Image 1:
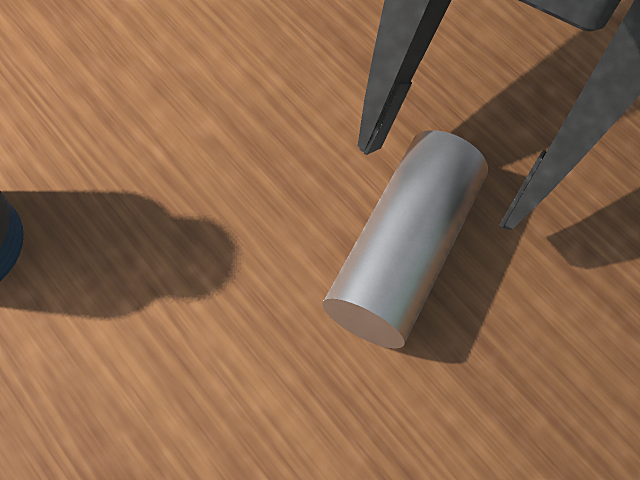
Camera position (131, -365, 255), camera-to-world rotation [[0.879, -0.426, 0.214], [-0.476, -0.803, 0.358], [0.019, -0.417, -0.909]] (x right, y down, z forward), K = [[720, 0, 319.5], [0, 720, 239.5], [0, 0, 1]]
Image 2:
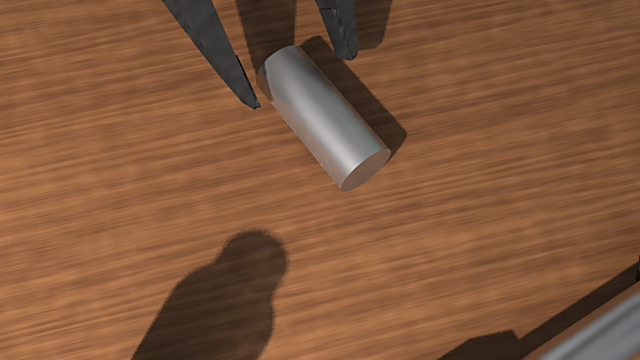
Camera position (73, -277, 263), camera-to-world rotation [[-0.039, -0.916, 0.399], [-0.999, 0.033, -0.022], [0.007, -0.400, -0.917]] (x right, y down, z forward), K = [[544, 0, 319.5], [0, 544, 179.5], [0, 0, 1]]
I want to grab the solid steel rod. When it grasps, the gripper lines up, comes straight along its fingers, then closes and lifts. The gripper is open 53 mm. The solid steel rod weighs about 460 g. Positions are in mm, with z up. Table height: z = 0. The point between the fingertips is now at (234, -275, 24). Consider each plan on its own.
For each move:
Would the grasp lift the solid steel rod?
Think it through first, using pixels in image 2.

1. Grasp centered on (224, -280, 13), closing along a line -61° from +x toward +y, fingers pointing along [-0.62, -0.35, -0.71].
Open fingertips: (269, 131) and (354, 86)
Their height above the table: 13 mm
Way in: clear.
The fingers overlap it by 34 mm from their tips.
Width at the pads: 32 mm
Once gripped, the pads press on it about 5° from head-on.
Weight: about 460 g
Center of mass: (321, 117)
The pads can hold that.
Answer: Yes

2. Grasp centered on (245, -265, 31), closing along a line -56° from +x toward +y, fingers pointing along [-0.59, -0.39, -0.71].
Open fingertips: (237, 81) and (322, 32)
Their height above the table: 31 mm
Way in: clear.
The fingers overlap it by 3 mm from their tips.
They meet a corner or a slope.
That's too steep for friction to hold.
Answer: No
